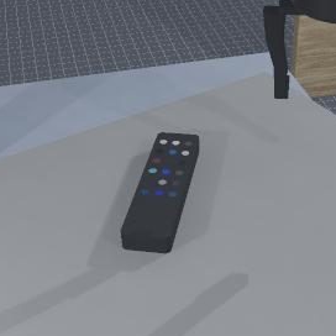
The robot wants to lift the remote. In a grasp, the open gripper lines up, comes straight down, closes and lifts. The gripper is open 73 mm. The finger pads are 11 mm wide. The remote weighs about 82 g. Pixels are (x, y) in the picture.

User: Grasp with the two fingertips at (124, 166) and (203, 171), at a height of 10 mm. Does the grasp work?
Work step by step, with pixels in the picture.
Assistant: Way in: clear.
The fingers overlap it by 7 mm from their tips.
Width at the pads: 40 mm
Once gripped, the pads press on it head-on.
Weight: about 82 g
Center of mass: (163, 187), 27 mm horizontally from the middle of where it's gripped
The pads can hold that.
Answer: Yes
